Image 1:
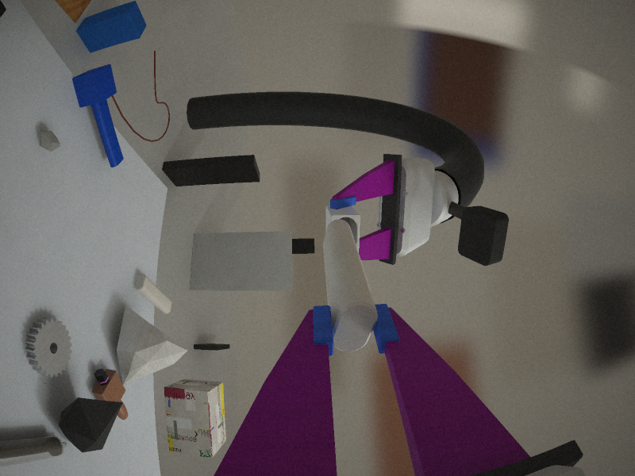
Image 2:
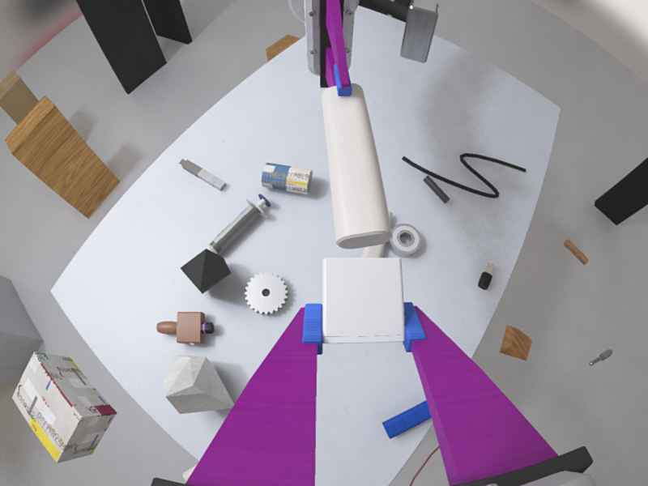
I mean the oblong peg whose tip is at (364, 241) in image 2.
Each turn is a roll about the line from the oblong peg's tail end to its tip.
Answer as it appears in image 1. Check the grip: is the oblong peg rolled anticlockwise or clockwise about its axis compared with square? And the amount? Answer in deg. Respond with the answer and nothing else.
14 degrees clockwise
